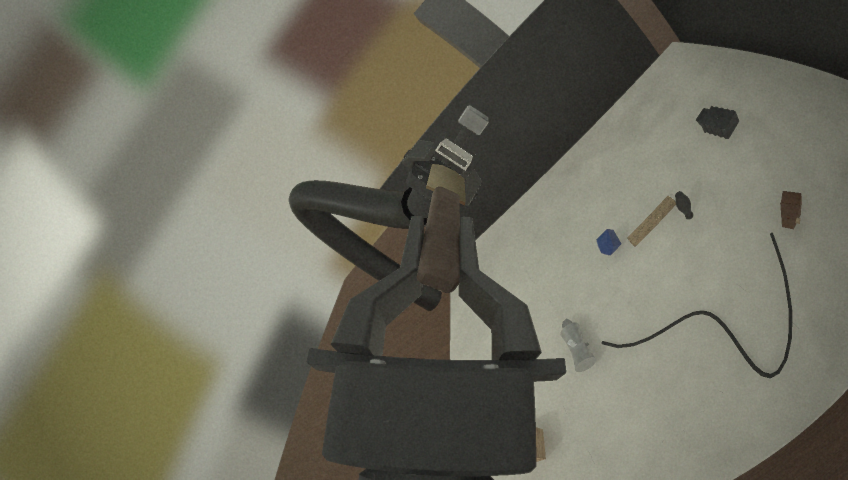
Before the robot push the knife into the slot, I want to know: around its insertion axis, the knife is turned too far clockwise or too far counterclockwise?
Too far counterclockwise
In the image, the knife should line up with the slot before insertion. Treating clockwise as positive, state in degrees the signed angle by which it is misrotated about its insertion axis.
-7°
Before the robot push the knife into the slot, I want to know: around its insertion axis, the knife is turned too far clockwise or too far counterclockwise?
Too far counterclockwise
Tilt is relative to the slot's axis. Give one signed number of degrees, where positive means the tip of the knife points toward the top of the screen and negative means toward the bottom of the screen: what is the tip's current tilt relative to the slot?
6
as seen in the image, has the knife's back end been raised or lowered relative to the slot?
it's been lowered.
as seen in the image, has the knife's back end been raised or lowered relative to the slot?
it's been lowered.
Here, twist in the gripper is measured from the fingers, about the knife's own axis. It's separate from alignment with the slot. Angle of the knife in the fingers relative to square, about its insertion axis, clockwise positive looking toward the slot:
+25°
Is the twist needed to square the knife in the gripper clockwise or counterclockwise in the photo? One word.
counterclockwise
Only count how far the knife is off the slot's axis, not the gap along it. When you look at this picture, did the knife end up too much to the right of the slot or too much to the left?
right
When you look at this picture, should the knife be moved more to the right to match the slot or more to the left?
left
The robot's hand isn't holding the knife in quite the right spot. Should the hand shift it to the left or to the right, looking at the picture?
It should shift it to the left.
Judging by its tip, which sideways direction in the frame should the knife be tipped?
Right
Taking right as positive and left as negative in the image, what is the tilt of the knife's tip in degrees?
-6°
